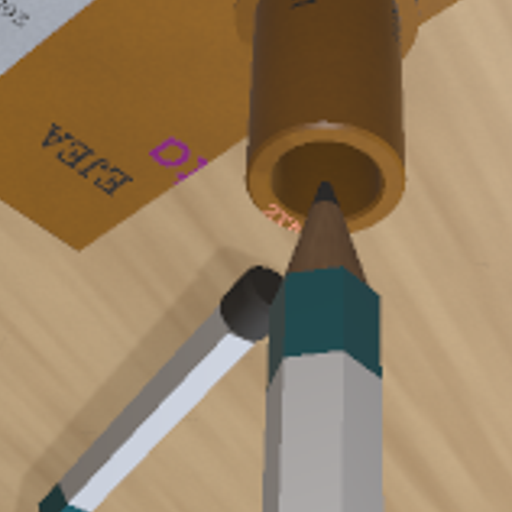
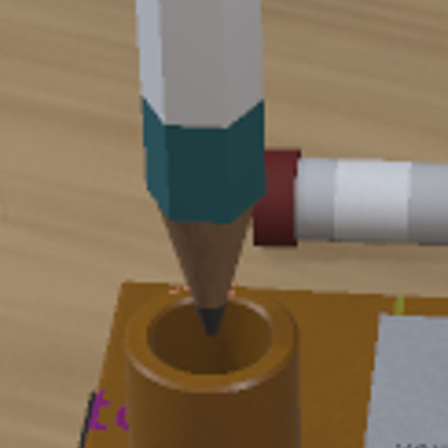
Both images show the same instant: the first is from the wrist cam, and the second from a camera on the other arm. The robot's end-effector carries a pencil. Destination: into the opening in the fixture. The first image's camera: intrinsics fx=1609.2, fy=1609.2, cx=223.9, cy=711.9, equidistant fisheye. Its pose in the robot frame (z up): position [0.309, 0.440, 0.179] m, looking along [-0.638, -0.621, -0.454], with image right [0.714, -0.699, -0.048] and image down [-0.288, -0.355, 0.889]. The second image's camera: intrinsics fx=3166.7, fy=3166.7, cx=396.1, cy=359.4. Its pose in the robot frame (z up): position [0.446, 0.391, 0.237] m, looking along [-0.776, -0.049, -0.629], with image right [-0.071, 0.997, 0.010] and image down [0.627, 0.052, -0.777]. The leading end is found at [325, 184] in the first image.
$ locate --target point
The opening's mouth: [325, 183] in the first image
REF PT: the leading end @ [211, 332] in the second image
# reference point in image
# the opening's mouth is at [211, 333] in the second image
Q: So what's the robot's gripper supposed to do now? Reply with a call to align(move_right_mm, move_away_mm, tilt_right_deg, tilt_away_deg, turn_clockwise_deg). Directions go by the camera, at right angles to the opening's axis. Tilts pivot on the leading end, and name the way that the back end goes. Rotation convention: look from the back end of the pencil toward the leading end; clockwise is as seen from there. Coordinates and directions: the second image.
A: align(0.0, 0.0, 0, 0, 0)
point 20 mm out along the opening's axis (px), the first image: [323, 347]
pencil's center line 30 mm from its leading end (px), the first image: [322, 442]
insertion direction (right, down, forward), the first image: [0.05, -0.89, 0.45]
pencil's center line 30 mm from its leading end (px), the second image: [199, 33]
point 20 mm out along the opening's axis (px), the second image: [204, 139]
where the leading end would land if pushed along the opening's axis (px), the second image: [211, 334]
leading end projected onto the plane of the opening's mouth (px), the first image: [325, 183]
